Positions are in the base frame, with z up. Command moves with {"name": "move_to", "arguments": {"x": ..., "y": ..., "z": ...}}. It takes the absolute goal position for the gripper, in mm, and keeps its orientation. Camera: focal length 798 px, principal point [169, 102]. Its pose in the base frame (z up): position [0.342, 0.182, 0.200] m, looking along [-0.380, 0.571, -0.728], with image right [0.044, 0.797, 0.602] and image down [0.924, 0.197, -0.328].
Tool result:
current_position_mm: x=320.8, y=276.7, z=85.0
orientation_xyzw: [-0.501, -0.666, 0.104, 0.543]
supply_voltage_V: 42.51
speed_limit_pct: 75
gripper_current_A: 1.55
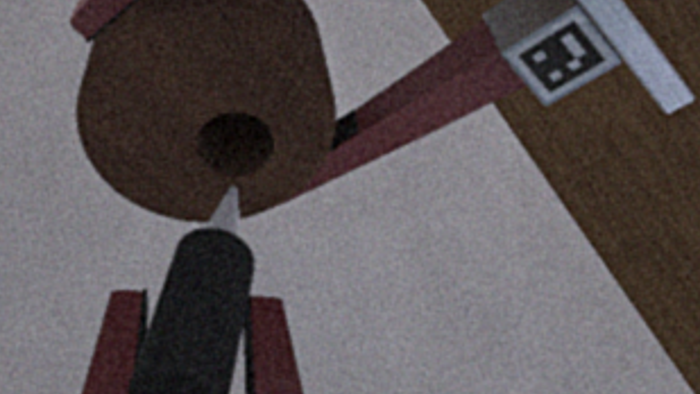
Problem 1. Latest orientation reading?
[-0.501, -0.666, 0.104, 0.543]

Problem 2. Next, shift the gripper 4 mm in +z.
{"name": "move_to", "arguments": {"x": 320.8, "y": 276.7, "z": 89.0}}

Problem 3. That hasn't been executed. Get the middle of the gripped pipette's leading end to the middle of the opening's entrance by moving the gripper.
{"name": "move_to", "arguments": {"x": 312.4, "y": 273.9, "z": 89.5}}
